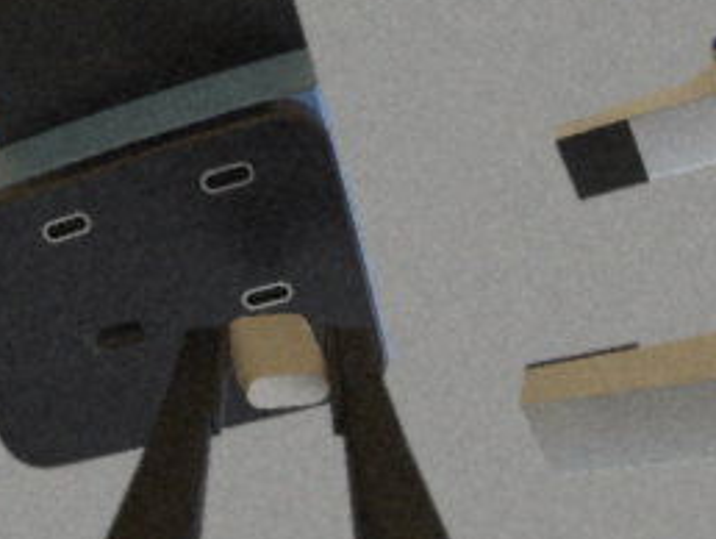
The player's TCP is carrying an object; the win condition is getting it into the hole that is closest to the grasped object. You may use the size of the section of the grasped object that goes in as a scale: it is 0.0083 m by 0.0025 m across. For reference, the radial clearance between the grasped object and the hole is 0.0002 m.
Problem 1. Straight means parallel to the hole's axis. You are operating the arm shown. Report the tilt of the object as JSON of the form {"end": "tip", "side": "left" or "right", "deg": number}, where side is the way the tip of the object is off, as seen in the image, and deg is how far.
{"end": "tip", "side": "left", "deg": 9}
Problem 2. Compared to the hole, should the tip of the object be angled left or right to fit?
Right.
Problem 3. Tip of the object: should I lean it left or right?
Right.
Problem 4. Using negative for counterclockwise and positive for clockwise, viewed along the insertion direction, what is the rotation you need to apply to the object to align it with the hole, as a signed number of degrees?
-16°
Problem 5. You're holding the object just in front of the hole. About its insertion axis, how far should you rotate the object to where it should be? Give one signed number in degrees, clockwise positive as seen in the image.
-16°
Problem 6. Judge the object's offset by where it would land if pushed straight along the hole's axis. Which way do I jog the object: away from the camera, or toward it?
away
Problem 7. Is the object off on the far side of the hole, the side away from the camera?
No
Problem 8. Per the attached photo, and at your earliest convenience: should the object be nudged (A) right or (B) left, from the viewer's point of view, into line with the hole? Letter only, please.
A
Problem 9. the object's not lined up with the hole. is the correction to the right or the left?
to the right
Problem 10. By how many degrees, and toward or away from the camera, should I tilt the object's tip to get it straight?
4 degrees, toward the camera.
